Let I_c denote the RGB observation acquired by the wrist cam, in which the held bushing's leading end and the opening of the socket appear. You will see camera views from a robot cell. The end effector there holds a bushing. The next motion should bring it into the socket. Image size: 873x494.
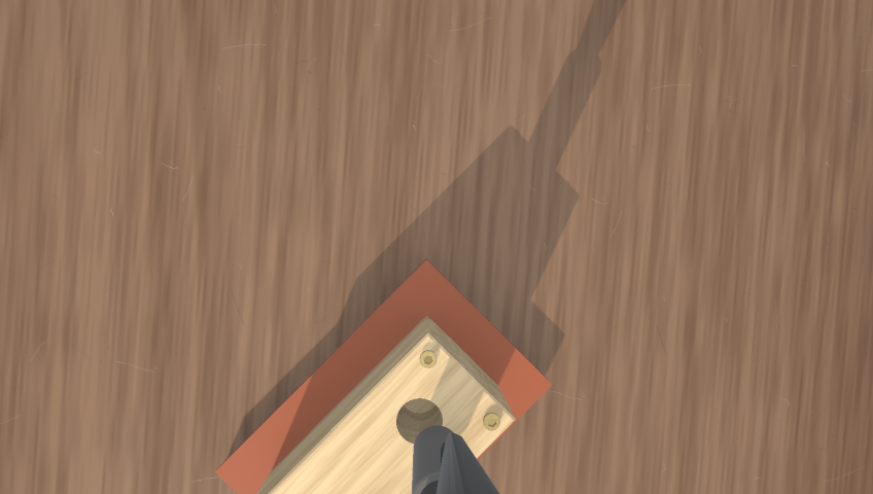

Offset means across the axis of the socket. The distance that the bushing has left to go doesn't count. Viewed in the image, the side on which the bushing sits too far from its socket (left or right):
Right

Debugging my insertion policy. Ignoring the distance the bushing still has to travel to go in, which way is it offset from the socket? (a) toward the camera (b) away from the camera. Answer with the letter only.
b
